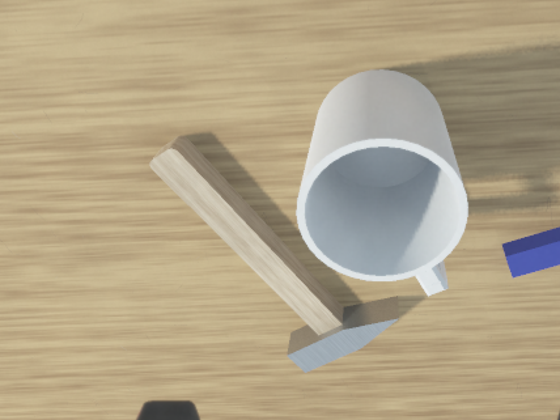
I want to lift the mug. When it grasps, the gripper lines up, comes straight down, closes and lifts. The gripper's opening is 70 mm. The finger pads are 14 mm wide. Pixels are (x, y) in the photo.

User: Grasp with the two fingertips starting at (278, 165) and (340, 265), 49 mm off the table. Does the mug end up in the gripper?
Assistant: No.
